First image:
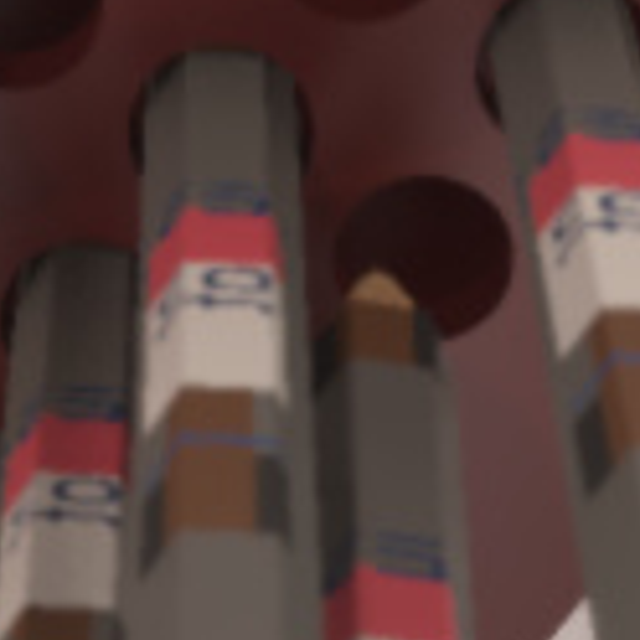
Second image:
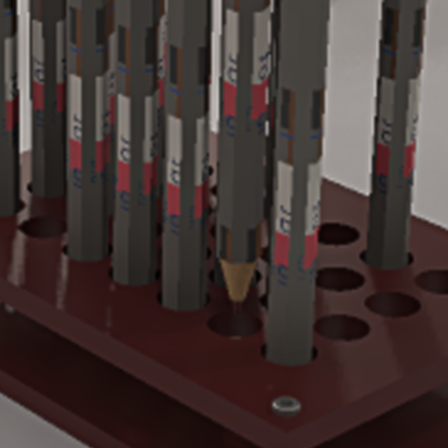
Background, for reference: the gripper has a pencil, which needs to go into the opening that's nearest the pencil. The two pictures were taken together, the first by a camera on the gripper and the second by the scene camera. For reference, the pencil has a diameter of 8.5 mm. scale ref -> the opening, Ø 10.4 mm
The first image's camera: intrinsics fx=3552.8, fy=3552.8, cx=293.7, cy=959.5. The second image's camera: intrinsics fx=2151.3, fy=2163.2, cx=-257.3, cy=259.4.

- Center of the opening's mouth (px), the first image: x=424, y=261
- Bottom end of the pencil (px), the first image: x=375, y=272
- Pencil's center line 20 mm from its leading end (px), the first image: x=380, y=434
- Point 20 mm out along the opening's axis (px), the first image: x=442, y=419
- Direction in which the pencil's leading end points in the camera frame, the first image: [0.01, -0.58, 0.81]
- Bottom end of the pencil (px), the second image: x=237, y=312
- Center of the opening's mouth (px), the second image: x=235, y=324
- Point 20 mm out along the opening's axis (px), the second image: x=238, y=229
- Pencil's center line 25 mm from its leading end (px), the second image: x=240, y=191
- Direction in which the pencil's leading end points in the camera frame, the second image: [0.07, 0.90, 0.43]
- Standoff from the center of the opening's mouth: 1.0 mm
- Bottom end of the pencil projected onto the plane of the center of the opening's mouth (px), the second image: x=236, y=317
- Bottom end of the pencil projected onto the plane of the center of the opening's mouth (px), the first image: x=374, y=264
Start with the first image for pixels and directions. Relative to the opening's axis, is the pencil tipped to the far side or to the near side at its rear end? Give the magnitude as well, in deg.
0 deg
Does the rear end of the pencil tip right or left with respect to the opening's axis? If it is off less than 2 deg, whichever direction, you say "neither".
neither
